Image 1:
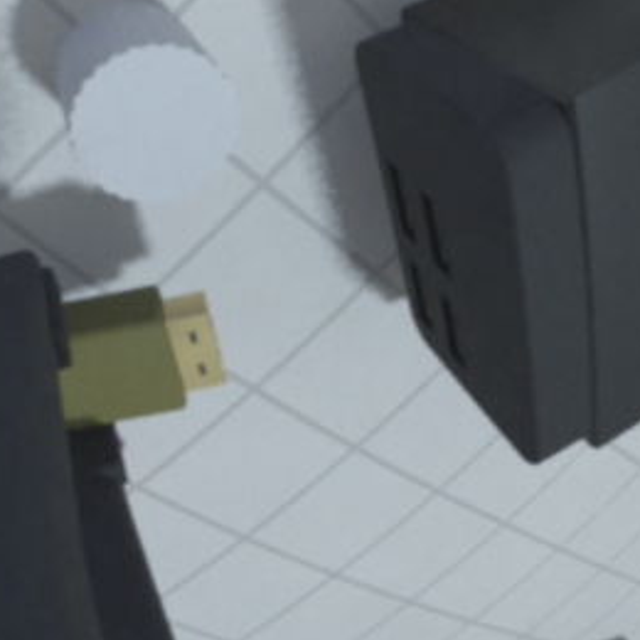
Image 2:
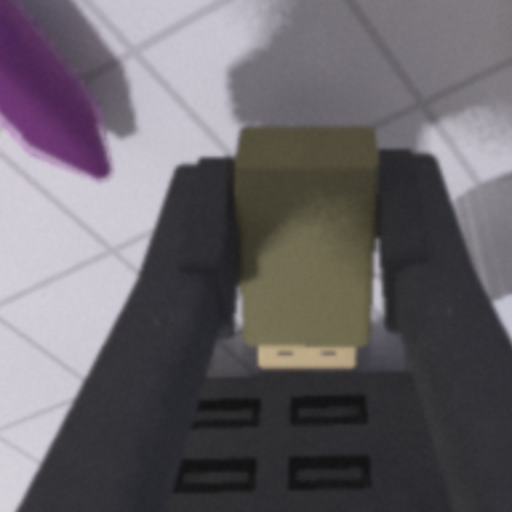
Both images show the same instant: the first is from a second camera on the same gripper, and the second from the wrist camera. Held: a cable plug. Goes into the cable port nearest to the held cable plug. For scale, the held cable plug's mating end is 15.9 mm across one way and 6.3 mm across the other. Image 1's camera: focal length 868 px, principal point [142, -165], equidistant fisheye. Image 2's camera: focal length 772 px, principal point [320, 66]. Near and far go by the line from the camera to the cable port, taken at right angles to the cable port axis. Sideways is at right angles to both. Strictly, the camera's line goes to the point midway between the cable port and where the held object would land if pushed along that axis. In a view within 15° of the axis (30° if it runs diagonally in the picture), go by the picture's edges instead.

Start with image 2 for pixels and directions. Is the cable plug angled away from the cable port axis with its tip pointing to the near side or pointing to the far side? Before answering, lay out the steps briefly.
Tip at [307, 352]
30 mm back along its center line: [307, 208]
If it were straight, that would be at [294, 227]
The difference has a component of 19.1 px to the far side
At about 4.95 px/mm, that's 19.1 / 4.95 = 3.9 mm
Its rear end leans asin(3.9 / 30) = 7° that way, so its tip points to the near side
Answer: near side
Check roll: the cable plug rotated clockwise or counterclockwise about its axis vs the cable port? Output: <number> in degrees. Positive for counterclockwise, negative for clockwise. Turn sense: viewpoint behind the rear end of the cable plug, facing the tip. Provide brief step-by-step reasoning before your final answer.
Across its tip, its midline runs from [259, 352] to [354, 352]
Matched to the cable port, that would run from [259, 352] to [354, 352]
So it's rolled about 0°
Answer: 0
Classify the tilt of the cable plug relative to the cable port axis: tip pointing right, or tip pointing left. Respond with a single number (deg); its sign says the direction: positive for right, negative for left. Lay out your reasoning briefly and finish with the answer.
Tip at [307, 352]
30 mm back along its center line: [307, 208]
If it were straight, that would be at [294, 227]
The difference has a component of 13.9 px right
At about 6.81 px/mm, that's 13.9 / 6.81 = 2.0 mm
Its rear end leans asin(2.0 / 30) = 4° that way, so its tip points left
Answer: -4
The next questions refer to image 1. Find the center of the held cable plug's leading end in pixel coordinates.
[216, 337]
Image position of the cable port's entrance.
[436, 236]
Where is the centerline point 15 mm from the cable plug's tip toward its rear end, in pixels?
[123, 356]
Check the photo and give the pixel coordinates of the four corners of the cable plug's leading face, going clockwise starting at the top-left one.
[204, 288], [223, 360], [228, 384], [208, 311]
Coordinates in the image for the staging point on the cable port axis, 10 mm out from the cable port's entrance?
[382, 260]
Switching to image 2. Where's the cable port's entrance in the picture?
[329, 472]
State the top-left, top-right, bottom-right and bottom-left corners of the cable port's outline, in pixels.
[288, 456], [369, 454], [371, 488], [287, 490]
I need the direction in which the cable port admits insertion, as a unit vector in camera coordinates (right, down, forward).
[0.05, 0.82, 0.57]
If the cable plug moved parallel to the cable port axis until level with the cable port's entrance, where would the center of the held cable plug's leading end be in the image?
[319, 472]
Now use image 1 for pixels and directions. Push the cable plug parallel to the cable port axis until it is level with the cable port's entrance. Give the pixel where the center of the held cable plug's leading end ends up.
[437, 245]
